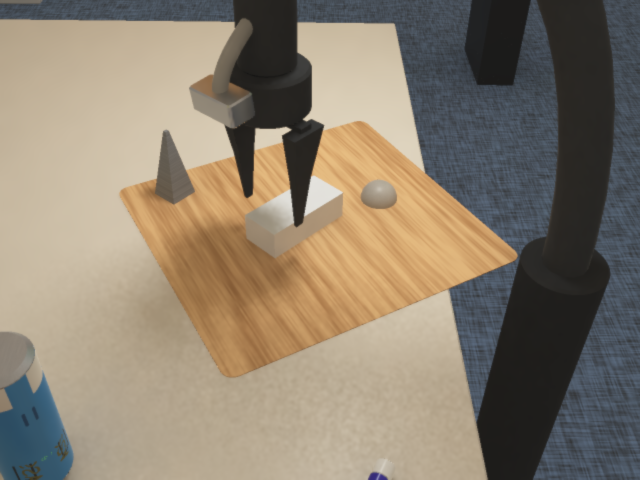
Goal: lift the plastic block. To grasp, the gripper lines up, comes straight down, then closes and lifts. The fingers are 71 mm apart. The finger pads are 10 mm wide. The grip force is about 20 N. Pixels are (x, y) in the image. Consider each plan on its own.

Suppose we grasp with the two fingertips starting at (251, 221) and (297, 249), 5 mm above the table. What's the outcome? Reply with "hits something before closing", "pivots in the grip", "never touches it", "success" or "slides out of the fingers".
success

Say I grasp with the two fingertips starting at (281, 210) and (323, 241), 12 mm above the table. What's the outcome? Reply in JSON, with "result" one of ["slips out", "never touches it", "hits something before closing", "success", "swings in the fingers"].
{"result": "hits something before closing"}

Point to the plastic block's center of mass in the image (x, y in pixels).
(295, 215)
